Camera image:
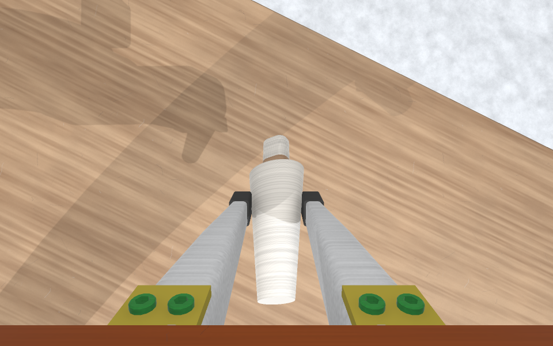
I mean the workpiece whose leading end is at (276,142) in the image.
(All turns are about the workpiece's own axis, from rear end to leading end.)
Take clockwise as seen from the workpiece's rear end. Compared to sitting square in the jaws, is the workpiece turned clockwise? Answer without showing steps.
No
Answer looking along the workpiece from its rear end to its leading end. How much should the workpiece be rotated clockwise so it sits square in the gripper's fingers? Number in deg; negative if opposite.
29
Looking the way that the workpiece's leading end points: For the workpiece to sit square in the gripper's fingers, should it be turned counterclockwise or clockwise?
Clockwise
